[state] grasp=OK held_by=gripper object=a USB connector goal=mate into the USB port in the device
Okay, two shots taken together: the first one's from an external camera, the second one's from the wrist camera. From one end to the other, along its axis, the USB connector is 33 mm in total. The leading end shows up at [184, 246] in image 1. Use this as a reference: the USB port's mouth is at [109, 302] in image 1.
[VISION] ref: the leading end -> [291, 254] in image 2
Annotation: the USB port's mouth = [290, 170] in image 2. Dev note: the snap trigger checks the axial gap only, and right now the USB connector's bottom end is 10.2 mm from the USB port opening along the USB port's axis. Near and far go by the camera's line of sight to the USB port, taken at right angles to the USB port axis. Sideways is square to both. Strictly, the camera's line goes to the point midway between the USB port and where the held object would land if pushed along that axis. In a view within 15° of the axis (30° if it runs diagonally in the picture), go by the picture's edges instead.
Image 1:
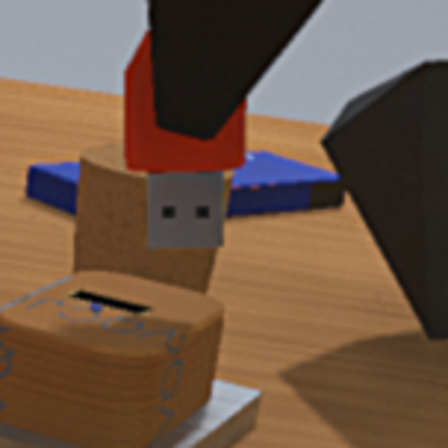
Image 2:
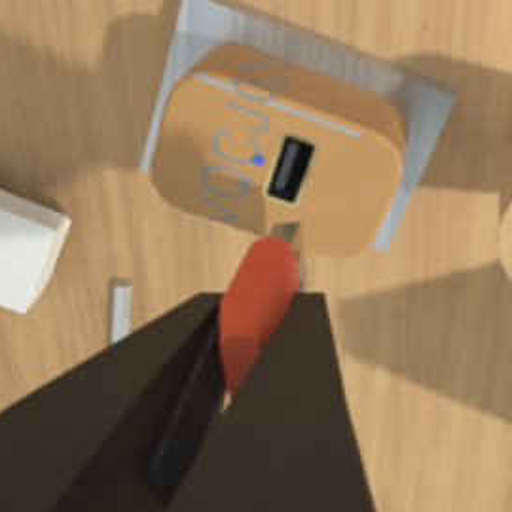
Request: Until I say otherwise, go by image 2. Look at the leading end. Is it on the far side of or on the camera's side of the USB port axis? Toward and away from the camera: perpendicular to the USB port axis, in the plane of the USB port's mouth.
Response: far side
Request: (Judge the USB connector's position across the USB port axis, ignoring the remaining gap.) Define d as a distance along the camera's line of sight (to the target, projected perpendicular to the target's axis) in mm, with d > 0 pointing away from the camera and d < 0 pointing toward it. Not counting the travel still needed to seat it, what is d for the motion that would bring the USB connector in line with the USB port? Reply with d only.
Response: -9.0
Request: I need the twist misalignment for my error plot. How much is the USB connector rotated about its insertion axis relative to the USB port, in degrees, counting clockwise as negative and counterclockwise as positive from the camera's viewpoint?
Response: 24.6°
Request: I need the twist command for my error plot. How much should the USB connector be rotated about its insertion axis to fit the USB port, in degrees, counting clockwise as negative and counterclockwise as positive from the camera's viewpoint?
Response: -24.6°
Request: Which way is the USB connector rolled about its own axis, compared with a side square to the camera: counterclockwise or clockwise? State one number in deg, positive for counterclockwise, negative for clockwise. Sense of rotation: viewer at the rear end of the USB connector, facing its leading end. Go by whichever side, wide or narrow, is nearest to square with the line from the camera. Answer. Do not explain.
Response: +25.1
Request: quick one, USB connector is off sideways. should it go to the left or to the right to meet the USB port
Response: to the left
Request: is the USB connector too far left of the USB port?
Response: no
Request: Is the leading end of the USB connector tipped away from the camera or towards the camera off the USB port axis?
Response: away
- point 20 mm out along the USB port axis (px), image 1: [127, 177]
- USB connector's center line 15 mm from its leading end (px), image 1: [185, 148]
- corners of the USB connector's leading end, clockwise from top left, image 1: [146, 244], [221, 242], [223, 248], [147, 250]
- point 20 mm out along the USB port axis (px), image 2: [260, 235]
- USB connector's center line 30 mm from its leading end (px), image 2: [249, 362]
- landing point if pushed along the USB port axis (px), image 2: [303, 221]
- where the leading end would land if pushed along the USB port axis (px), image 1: [174, 308]
